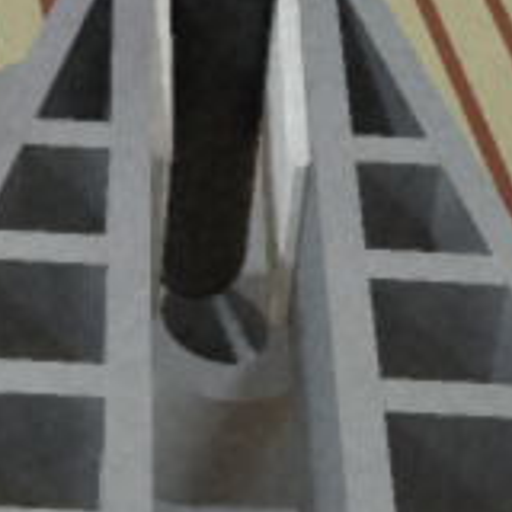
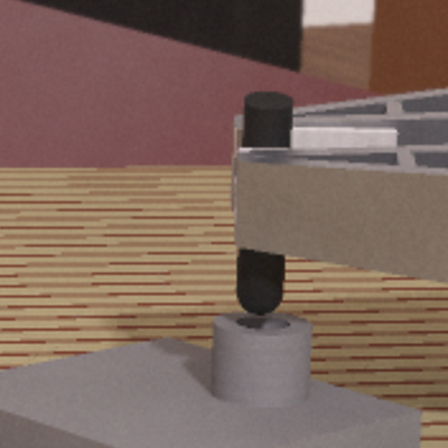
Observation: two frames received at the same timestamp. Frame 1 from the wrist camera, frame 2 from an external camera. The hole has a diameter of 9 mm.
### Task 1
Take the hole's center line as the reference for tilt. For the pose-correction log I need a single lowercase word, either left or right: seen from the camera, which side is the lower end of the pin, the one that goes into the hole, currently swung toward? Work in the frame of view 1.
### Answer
right

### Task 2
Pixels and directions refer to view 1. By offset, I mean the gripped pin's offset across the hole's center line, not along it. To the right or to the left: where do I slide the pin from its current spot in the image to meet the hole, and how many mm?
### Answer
To the right, 3 mm

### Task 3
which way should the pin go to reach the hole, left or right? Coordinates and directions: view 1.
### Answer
right

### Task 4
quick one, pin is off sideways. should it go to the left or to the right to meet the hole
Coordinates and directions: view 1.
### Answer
to the right
